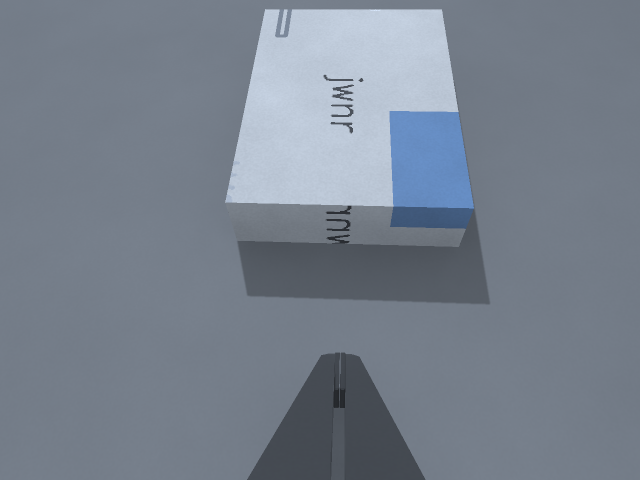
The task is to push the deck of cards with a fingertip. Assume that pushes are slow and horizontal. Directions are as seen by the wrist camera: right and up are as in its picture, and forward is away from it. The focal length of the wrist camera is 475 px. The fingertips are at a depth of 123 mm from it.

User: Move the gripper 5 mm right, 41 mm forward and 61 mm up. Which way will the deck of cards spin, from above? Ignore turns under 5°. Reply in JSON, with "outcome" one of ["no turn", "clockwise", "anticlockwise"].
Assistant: {"outcome": "no turn"}

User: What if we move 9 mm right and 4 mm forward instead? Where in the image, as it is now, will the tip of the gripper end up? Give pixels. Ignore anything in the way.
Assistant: [372, 357]
